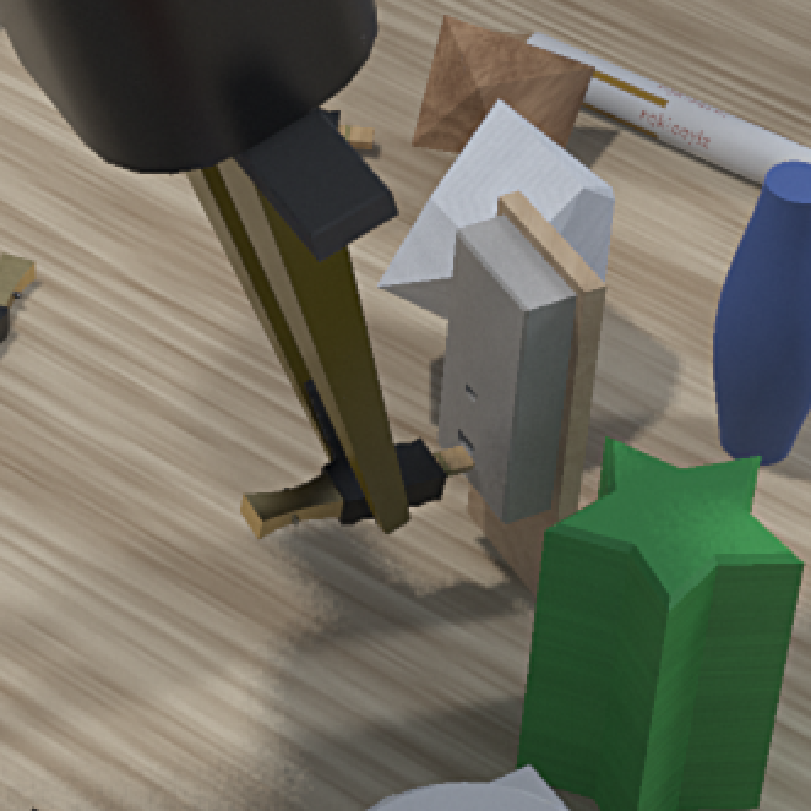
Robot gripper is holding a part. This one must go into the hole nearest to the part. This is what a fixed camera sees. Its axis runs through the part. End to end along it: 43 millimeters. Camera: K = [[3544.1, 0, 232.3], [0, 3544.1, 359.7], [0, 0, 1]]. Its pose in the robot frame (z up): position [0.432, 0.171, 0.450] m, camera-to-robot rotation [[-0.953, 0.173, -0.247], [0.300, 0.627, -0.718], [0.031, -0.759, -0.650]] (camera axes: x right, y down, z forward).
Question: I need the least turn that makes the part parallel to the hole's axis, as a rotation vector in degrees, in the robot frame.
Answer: [-1, 4, 0]
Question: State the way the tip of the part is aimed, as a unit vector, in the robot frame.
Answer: [-0.98, -0.16, -0.08]
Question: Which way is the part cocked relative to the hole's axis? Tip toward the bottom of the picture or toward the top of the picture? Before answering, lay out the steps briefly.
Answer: Tip at [467, 459]
30 mm back along its center line: [319, 498]
If it were straight, that would be at [318, 508]
The difference has a component of 9.6 px toward the top of the picture
At about 5.75 px/mm, that's 9.6 / 5.75 = 1.7 mm
Its rear end leans asin(1.7 / 30) = 3° that way, so its tip points toward the bottom of the picture
Final answer: Down
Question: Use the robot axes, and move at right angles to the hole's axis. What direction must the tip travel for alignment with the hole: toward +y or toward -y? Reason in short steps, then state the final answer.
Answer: Move toward the bottom of the picture ≈ -2.8 mm, along [-0.12, 0.72, -0.68]
Move further from the camera ≈ 0.9 mm, along [0.11, -0.67, -0.73]
y: -2.8 × 0.72 + 0.9 × -0.67 = -2.6 mm
Final answer: -y
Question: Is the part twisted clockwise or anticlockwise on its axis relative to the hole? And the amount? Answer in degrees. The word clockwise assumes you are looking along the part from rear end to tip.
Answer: Unclear from this view: probably between 37 deg clockwise and 3 deg anticlockwise. I'd look again from closer, or from another side.
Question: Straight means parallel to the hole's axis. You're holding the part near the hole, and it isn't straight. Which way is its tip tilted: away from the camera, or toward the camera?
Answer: away
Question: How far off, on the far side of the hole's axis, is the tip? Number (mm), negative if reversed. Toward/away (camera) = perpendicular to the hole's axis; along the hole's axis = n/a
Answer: -0.9
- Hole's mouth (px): [465, 443]
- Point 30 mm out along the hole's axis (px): [316, 492]
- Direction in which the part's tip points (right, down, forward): [0.89, -0.21, 0.41]
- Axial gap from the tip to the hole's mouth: 1.0 mm
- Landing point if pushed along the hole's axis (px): [472, 457]
